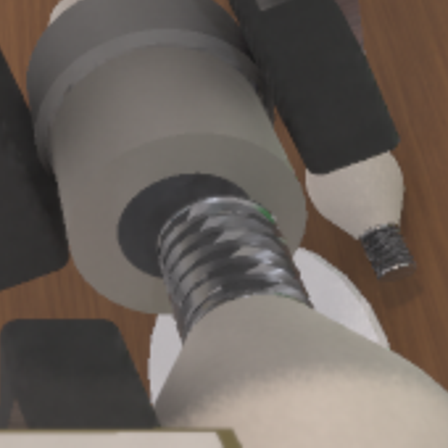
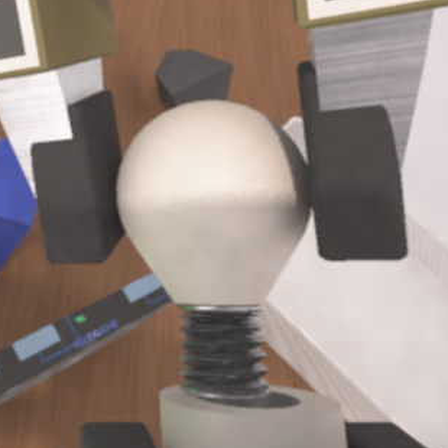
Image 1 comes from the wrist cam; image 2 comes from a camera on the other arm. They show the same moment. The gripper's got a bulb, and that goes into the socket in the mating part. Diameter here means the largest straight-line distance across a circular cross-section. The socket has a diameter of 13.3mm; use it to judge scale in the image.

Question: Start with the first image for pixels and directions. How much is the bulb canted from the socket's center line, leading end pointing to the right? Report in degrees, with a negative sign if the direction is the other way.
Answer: 0
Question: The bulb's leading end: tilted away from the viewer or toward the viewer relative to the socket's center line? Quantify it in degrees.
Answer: 0 degrees
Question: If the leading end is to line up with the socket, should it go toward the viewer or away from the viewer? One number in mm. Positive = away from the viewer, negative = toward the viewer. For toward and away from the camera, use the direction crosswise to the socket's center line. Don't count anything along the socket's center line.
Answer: -2.2
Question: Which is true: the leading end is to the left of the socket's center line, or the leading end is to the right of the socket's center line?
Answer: Right
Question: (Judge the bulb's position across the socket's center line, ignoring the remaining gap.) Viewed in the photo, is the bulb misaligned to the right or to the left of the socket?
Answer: Right
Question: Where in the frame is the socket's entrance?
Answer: [187, 228]
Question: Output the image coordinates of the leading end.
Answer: [216, 239]
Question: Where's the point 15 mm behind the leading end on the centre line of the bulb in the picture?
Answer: [265, 378]
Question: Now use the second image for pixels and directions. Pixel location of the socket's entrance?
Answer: [246, 397]
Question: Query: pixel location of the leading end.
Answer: [224, 392]
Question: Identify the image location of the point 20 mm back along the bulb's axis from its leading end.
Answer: [213, 245]
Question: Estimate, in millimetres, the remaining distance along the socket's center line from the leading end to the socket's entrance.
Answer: 0.2 mm
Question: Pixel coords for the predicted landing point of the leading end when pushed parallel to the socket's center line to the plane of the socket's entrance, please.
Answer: [224, 394]
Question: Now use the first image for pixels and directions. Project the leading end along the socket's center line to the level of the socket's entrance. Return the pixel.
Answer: [216, 237]
